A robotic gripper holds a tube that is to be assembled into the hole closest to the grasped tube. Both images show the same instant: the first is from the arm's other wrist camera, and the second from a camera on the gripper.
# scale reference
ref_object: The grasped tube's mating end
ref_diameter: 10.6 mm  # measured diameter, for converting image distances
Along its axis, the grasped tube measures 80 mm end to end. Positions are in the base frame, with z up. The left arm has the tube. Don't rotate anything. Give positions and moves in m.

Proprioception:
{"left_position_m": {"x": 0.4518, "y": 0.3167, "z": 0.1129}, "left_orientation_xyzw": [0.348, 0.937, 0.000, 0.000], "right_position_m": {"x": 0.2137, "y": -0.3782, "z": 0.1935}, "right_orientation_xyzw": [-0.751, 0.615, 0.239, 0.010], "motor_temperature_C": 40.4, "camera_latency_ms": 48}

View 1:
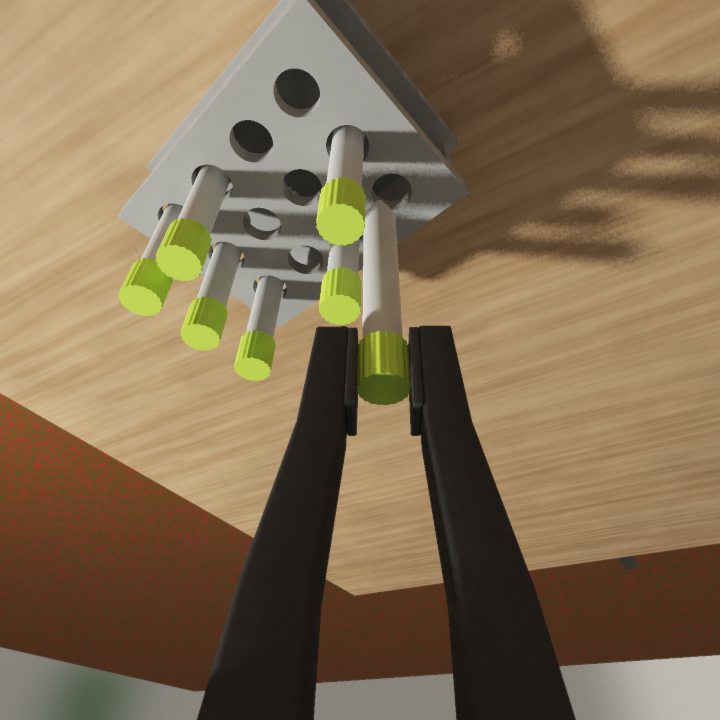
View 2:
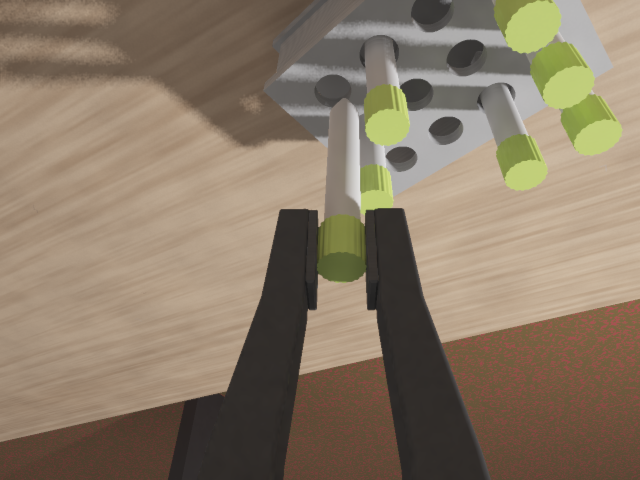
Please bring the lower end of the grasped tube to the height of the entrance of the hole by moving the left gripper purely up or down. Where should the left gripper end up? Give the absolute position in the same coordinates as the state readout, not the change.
{"x": 0.4518, "y": 0.3167, "z": 0.1061}
